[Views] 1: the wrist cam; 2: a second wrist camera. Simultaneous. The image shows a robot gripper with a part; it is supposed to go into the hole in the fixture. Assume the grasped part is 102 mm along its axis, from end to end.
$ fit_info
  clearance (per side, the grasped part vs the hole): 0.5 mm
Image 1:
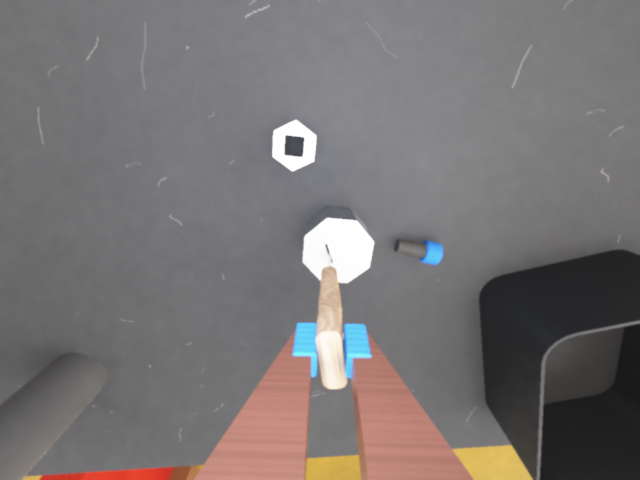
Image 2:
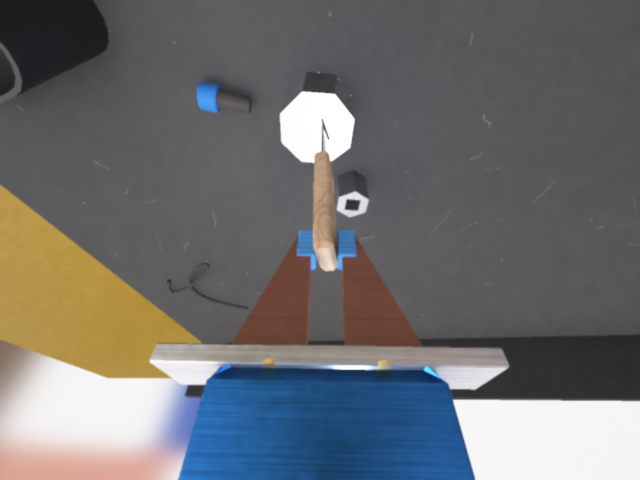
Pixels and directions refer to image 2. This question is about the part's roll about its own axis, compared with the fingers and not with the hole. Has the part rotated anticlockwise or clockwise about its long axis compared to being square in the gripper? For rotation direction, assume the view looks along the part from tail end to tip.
Anticlockwise
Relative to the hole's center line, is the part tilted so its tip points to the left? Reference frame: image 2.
Yes
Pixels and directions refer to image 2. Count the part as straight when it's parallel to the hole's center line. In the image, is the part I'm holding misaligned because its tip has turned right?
No
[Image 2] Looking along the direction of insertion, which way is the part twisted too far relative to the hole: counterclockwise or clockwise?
clockwise
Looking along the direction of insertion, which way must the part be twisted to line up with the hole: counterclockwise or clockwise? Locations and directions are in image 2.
counterclockwise
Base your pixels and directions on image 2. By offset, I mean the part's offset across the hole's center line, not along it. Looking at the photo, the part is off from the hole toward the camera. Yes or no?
Yes
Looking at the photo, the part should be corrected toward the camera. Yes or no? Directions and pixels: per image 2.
No
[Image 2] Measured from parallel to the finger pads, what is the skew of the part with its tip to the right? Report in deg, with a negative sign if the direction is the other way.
-1
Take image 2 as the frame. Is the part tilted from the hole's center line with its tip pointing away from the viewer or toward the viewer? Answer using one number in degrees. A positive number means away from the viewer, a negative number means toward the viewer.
-6
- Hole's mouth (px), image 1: [329, 253]
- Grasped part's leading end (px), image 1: [330, 261]
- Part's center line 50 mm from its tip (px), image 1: [331, 294]
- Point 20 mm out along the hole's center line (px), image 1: [330, 266]
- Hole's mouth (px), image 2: [325, 129]
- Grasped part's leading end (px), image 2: [323, 130]
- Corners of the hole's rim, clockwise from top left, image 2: [320, 118], [323, 117], [330, 139], [327, 140]
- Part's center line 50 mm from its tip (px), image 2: [324, 181]
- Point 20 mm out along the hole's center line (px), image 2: [324, 144]
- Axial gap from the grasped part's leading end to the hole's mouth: 7.3 mm
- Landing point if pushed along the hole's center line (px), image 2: [323, 125]
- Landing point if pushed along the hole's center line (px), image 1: [330, 257]
